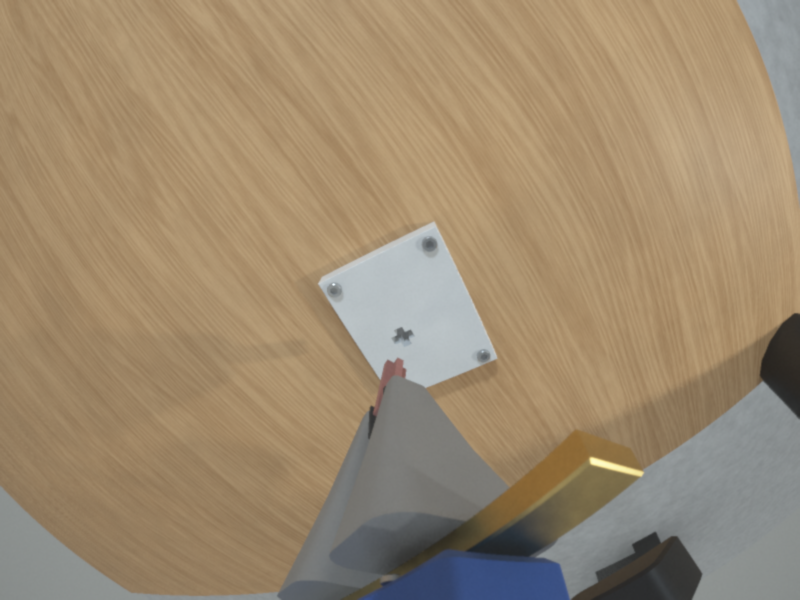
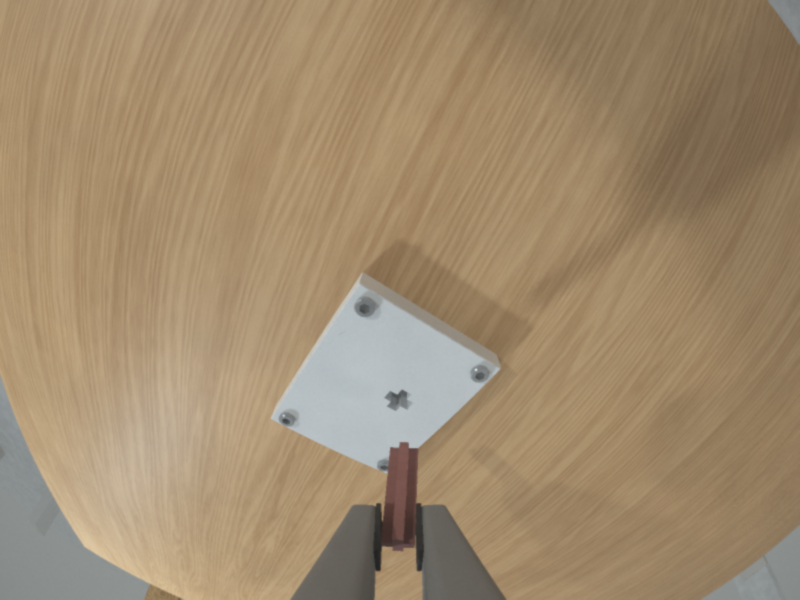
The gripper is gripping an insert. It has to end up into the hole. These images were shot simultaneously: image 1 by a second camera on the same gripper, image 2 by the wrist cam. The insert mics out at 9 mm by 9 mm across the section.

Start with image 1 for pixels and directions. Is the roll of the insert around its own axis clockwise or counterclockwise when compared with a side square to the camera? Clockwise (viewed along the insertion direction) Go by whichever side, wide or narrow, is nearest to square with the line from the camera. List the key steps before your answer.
Across its tip, its midline runs from (385, 361) to (404, 371)
Square to the camera, that would run from (384, 365) to (406, 368)
So it's rolled about 21° clockwise
So: Clockwise
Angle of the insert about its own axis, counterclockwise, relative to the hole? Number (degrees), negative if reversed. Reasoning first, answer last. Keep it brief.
Across its tip, its midline runs from (385, 361) to (404, 371)
Matched to the hole, that would run from (390, 358) to (400, 375)
So it's rolled about 34° counterclockwise
So: 34
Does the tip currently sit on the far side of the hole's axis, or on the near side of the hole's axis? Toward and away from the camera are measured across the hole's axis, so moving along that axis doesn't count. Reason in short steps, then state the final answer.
Image 1: tip at (395, 366), hole at (402, 337)
Image 2: tip at (404, 450), hole at (398, 400)
Let g be the gap along the axis, d the offset away from image 1's camera, and s the offset to the right in image 1
s ≈ -2.7 mm
In image 1 it looks 12.3 mm out along the axis: 0.51 g + 0.86 d + 0.01 s = 12.3
In image 2 it looks 16.2 mm out along the axis: 0.67 g - 0.36 d - 0.65 s = 16.2
Solving: g = 22.2 mm, d = 1.2 mm
So: Far side
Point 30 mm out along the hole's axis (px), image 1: (401, 375)
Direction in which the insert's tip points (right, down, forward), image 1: [0.07, -0.36, 0.93]
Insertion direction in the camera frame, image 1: [0.02, -0.42, 0.91]
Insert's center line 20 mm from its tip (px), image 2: (400, 504)
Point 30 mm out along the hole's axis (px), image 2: (395, 465)
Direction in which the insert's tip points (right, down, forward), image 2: [0.06, -0.51, 0.86]
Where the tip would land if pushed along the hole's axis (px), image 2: (405, 404)
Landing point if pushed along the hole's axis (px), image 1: (396, 339)
